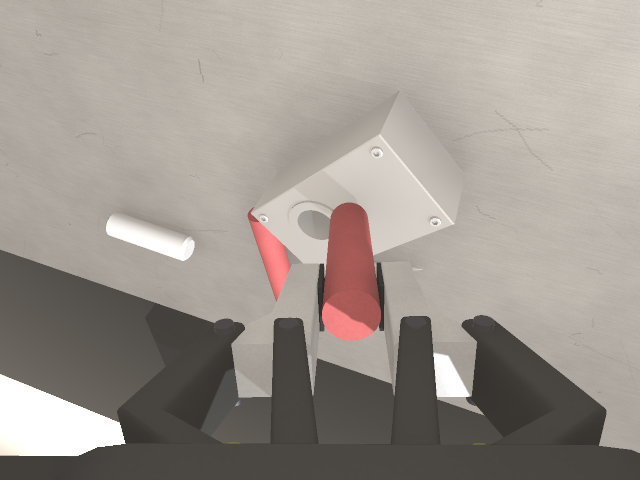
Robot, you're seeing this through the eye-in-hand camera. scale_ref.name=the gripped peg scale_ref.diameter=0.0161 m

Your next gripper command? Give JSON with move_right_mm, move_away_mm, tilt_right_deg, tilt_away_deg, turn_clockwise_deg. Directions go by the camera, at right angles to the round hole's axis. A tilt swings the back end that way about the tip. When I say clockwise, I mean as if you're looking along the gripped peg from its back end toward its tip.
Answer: {"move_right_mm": -12.4, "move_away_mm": 20.7, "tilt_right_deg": -7, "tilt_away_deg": 28, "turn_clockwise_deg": 0}
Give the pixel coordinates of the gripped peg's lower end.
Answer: (349, 220)
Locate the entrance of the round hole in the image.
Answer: (316, 225)
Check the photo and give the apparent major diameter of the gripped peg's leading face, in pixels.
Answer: 38
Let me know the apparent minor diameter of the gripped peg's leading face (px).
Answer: 35
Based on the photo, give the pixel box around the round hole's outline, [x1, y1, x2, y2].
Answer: [297, 210, 334, 239]
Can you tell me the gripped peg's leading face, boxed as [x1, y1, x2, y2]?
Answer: [330, 202, 368, 238]
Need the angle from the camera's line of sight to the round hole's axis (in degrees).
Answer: 48
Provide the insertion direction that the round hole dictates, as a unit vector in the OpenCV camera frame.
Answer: [0.33, -0.68, 0.65]
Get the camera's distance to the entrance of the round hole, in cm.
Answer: 21.8 cm
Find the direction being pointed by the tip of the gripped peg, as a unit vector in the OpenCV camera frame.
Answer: [0.05, -0.38, 0.92]
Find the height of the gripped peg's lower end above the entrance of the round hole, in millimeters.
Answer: 8.0
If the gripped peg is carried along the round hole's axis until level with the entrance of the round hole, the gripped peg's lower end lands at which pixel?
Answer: (354, 208)
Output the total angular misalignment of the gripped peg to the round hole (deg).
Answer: 29
